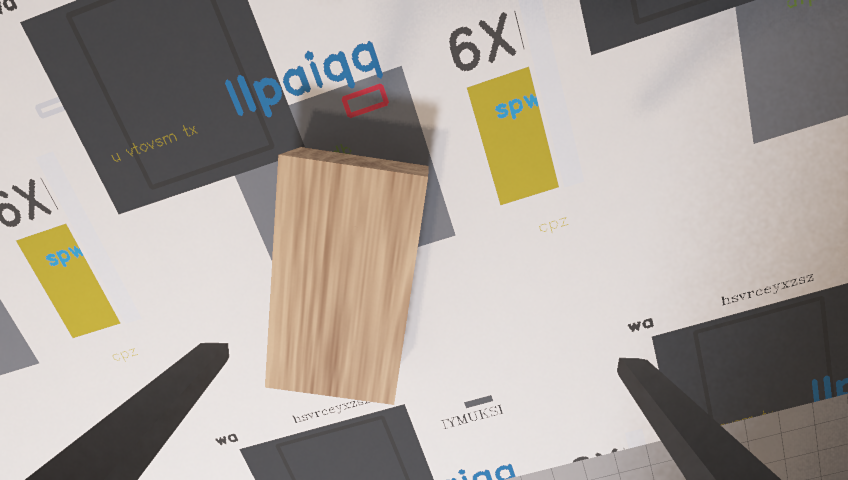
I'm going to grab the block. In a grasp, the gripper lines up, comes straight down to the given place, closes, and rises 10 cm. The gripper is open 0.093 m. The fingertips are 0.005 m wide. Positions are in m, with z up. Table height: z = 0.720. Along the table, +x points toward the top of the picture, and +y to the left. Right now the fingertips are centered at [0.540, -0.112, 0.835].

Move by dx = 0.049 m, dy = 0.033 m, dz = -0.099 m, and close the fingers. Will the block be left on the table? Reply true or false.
true

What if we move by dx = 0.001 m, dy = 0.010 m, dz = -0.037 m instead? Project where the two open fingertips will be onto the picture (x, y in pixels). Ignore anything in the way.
[245, 288] and [541, 299]

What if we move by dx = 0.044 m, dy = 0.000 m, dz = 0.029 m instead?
[118, 191] and [722, 212]
